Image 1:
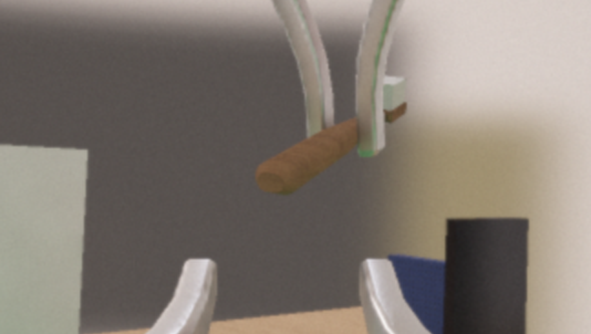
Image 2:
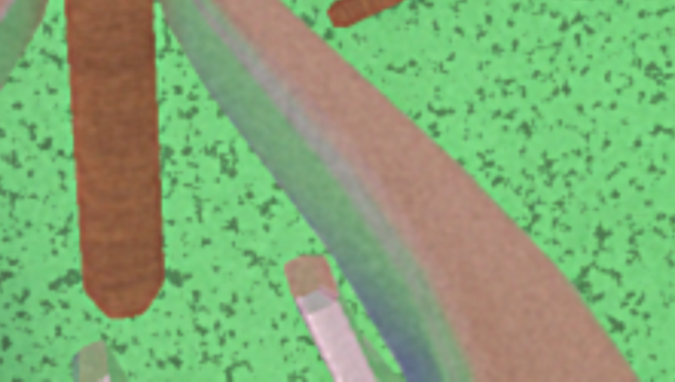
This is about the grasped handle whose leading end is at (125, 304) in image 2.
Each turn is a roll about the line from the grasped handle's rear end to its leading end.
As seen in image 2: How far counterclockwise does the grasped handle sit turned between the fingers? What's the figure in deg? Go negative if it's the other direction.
9
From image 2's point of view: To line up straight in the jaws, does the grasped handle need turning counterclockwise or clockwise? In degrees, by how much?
9° clockwise
